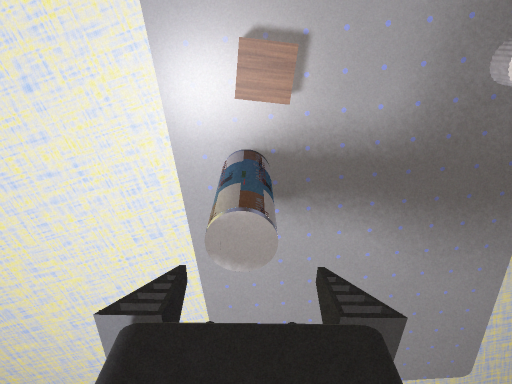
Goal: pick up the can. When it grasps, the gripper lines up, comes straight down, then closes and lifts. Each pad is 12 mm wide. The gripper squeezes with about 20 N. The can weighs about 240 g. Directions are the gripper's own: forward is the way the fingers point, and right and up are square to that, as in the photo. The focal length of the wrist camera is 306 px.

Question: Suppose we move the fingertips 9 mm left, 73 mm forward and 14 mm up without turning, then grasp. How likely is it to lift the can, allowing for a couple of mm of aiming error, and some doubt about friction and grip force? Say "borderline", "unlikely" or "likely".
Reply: borderline

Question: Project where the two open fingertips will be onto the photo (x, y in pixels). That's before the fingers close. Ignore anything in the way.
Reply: [192, 195] and [290, 197]

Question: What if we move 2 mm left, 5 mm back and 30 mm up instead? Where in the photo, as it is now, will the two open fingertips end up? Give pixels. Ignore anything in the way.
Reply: [176, 235] and [320, 237]

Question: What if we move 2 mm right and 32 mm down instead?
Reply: [193, 312] and [313, 313]

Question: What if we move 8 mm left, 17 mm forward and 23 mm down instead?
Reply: [183, 283] and [297, 284]

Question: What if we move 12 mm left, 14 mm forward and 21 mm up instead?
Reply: [168, 229] and [295, 231]
